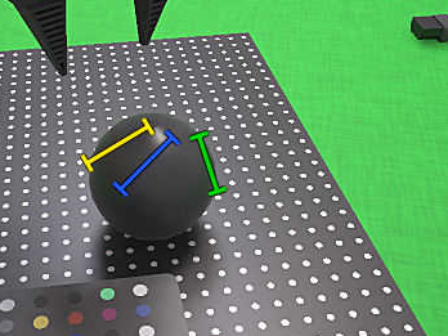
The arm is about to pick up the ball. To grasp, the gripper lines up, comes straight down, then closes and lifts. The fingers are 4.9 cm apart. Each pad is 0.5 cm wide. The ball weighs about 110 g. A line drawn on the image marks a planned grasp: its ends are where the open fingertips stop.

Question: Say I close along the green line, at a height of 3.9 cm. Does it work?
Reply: No.
